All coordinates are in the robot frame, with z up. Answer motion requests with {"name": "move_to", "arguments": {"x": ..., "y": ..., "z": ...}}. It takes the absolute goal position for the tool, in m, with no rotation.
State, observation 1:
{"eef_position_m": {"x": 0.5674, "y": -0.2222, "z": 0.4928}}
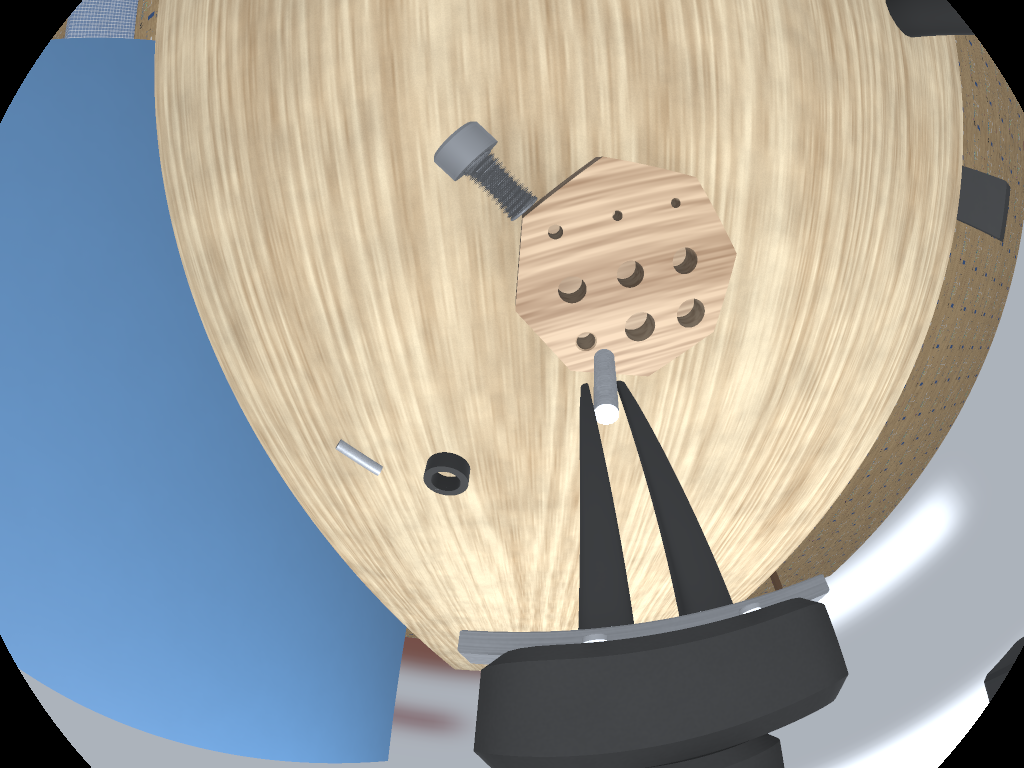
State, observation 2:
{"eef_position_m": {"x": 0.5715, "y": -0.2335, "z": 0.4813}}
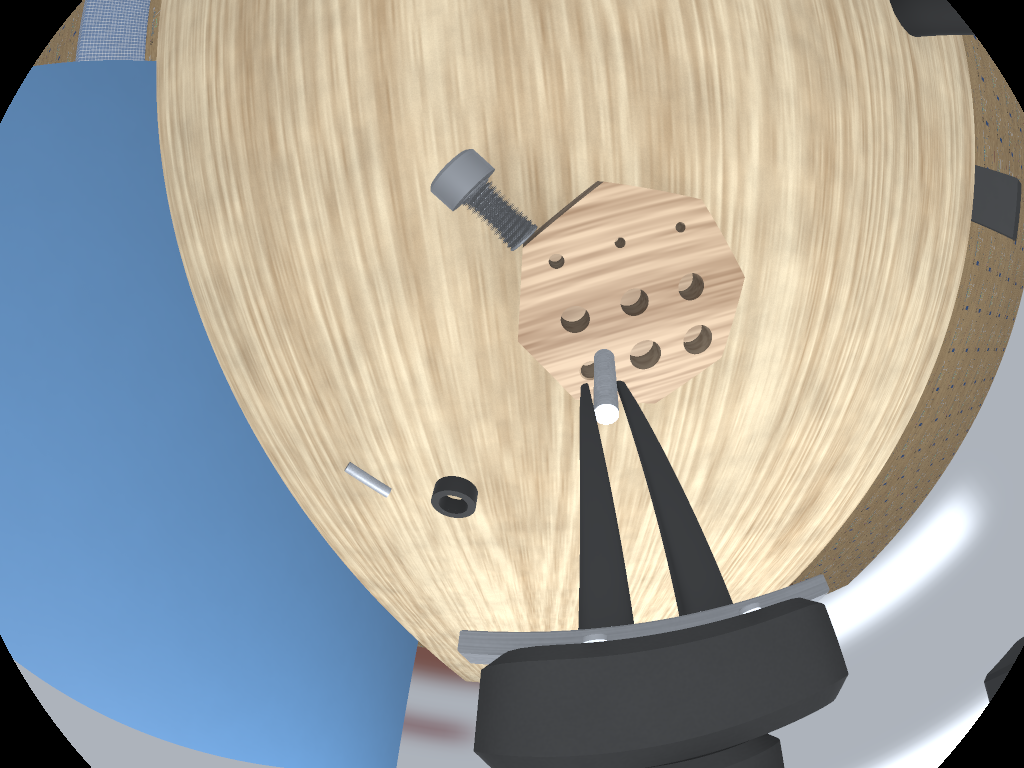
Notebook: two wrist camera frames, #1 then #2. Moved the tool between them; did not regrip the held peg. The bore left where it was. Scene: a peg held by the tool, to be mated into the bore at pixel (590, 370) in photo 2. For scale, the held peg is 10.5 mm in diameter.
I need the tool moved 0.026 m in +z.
{"name": "move_to", "arguments": {"x": 0.5715, "y": -0.2335, "z": 0.5073}}
